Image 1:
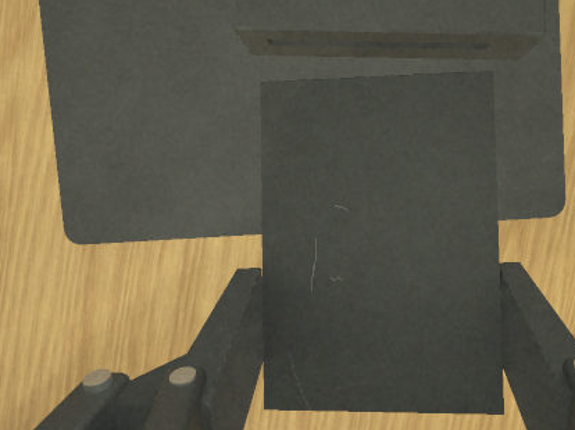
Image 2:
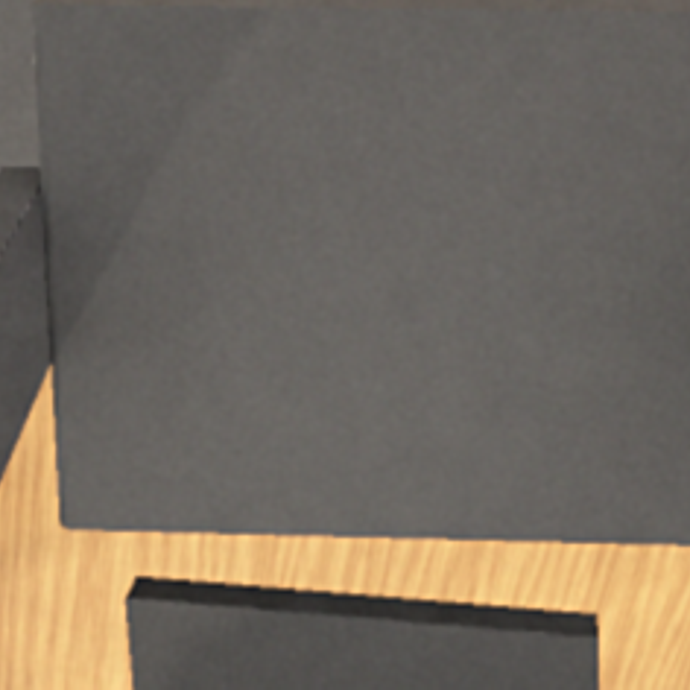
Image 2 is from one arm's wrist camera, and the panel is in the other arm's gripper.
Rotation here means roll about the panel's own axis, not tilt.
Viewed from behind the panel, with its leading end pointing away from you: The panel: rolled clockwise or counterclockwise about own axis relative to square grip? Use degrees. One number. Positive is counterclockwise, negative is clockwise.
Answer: 6.7
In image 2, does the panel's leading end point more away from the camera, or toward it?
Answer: Toward
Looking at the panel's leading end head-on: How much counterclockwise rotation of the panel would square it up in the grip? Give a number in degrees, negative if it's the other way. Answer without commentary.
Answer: 6.7
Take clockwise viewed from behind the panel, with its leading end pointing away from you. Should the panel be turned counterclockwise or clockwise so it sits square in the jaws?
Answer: Clockwise
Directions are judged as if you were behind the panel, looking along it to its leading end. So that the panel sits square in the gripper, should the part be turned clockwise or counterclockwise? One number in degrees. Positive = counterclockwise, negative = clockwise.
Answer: -6.7
